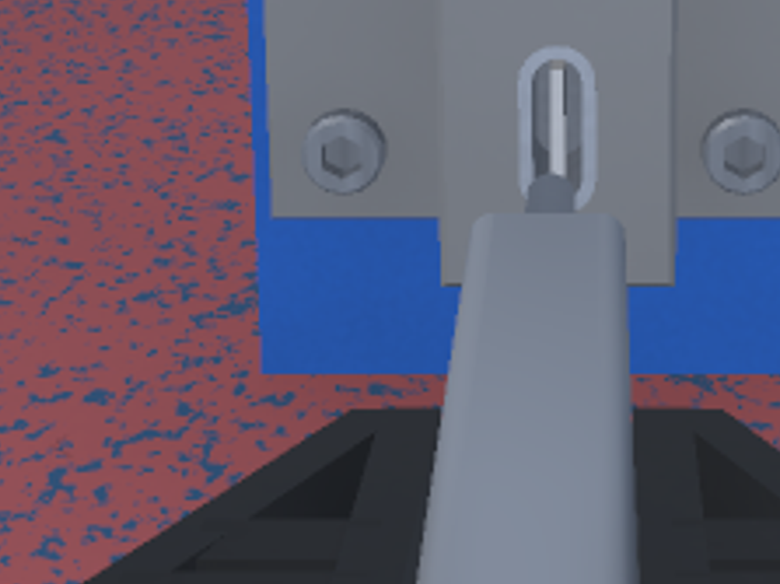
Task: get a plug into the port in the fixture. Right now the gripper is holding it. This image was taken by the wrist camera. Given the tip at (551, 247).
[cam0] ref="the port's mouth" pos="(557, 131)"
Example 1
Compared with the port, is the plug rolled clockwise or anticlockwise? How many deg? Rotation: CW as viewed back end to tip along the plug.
0°

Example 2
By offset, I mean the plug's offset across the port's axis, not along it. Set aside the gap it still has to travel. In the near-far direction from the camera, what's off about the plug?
It's too far from the camera.

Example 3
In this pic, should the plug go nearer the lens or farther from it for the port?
Nearer
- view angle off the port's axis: 22°
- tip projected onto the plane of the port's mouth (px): (556, 165)
